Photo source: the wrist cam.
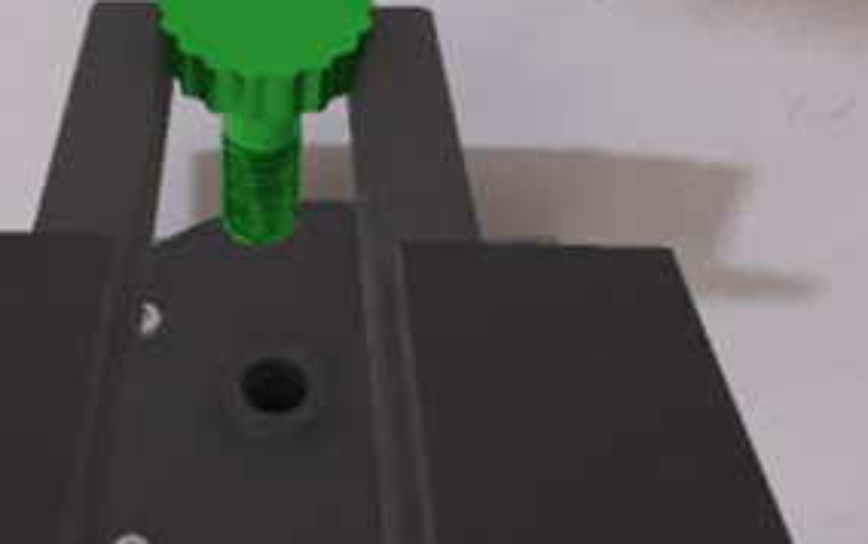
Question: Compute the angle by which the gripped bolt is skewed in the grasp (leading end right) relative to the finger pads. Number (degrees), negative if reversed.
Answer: 0
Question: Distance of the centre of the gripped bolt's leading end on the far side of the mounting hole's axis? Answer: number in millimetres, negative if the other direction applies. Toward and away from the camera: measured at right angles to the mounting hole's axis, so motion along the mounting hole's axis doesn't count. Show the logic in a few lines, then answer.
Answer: Leading end at x=259, y=216, mounting hole at x=274, y=384
Gap along the axis ≈ 36.7 mm
Pushed straight in, it lands at x=253, y=405
Its miss has a component of 21.8 px toward the camera
Scale that way ≈ 7.19 px/mm
Offset = 21.8 / 7.19 = 3.0 mm
Answer: -3.0
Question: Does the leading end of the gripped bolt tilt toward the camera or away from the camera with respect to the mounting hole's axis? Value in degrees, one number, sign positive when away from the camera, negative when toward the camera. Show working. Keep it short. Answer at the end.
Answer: If it were straight, the gripped bolt would be seen about 38° from end-on
It's seen about 38° from end-on
Its back end leans 38 - 38 = 0°
Answer: 0
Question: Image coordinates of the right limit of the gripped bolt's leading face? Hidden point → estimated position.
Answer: x=296, y=217
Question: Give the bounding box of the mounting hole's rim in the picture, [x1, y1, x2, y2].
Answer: [240, 355, 308, 414]
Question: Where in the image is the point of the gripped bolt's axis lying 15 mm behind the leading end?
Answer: x=262, y=119
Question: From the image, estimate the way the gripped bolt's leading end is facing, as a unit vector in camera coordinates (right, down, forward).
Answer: [-0.01, 0.69, 0.73]
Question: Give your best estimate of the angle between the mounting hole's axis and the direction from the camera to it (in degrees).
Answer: 32
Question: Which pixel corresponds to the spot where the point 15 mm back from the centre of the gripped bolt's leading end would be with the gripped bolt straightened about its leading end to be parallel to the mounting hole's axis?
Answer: x=262, y=119
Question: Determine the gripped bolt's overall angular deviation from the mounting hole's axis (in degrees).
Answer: 0
